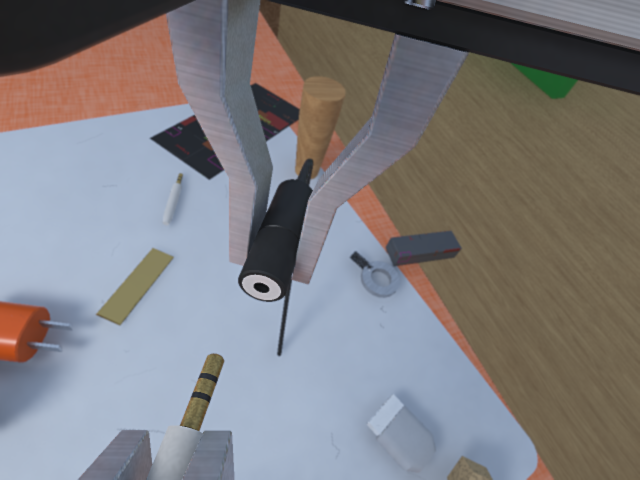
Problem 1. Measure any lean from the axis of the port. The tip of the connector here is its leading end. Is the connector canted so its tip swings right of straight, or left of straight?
Left
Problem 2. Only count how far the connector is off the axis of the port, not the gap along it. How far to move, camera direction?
2.2 mm away from the camera.
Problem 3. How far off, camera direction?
2.2 mm too close to the camera.
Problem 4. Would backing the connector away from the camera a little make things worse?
No
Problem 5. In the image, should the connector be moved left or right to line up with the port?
Right
